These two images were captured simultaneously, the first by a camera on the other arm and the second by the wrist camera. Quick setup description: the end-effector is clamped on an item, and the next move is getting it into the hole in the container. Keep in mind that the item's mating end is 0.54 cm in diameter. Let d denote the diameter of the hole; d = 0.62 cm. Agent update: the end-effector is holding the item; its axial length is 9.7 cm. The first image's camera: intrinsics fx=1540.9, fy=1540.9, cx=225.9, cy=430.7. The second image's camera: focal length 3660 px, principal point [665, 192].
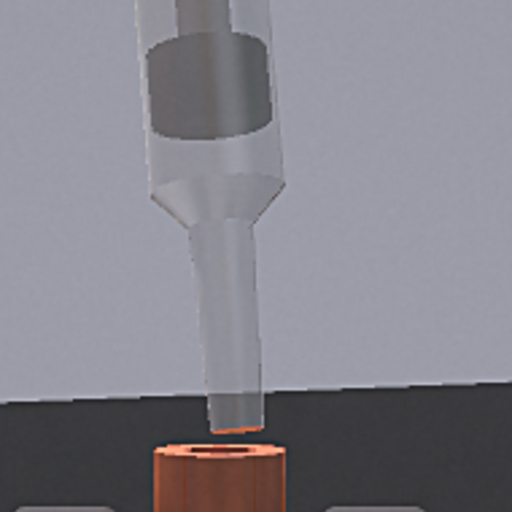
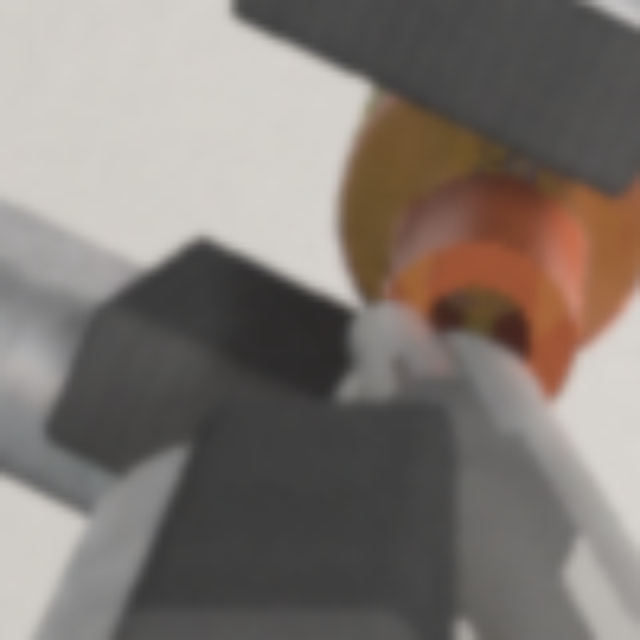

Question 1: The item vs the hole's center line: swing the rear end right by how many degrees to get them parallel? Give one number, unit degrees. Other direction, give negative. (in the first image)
+5
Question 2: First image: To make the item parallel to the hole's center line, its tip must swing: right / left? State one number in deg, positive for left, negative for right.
+5
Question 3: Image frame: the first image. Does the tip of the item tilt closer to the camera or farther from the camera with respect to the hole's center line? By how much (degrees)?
Closer, 10°
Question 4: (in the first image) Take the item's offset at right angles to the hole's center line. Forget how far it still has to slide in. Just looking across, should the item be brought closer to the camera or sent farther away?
farther away
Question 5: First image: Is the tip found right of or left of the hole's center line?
Right
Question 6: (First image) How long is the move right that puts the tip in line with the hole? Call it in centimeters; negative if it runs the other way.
-0.1
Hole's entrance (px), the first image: [220, 449]
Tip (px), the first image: [237, 430]
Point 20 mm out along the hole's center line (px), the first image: [220, 212]
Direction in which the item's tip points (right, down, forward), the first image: [0.08, 0.99, -0.09]
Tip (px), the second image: [388, 341]
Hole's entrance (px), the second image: [475, 340]
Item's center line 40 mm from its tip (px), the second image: [500, 571]
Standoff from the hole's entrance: 0.2 cm
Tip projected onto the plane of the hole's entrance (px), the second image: [391, 331]
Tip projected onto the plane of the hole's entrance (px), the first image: [237, 455]
